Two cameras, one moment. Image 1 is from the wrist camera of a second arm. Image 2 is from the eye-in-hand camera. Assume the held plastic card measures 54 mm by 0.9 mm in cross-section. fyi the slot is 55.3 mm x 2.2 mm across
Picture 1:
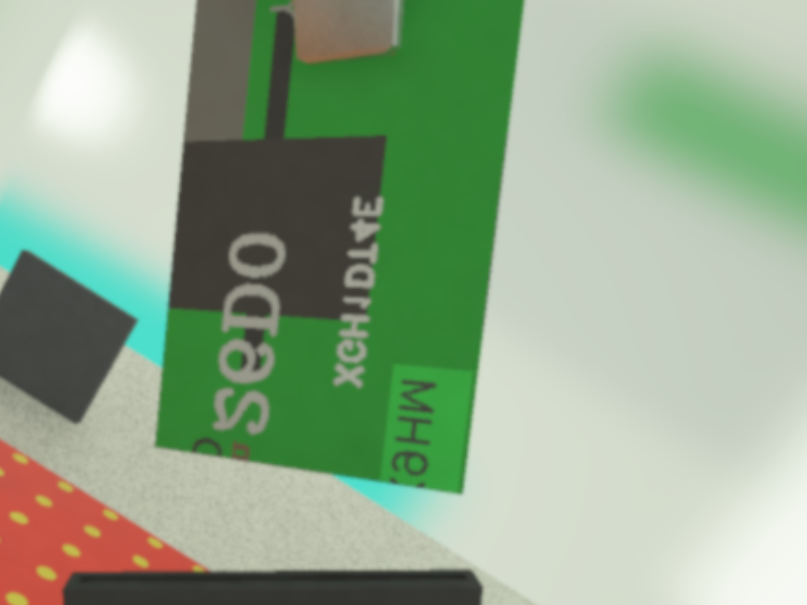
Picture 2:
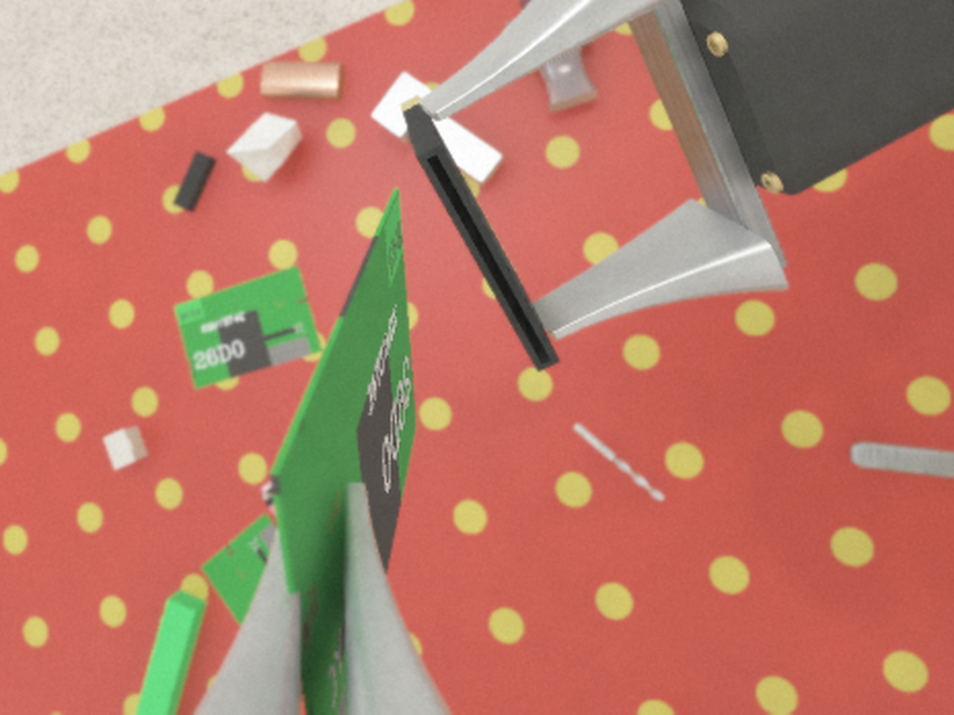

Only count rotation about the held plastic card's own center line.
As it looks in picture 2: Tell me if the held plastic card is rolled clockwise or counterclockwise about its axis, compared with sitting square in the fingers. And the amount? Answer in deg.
Counterclockwise, 6°

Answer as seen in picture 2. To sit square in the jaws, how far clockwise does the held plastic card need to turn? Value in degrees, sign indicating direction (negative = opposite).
6
